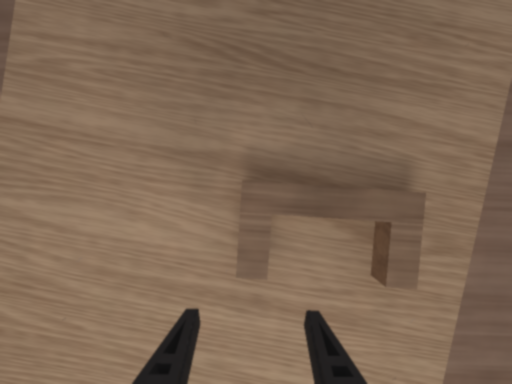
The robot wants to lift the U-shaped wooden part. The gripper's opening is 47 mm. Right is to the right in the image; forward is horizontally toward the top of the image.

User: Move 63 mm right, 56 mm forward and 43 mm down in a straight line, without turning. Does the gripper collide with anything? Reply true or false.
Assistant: true
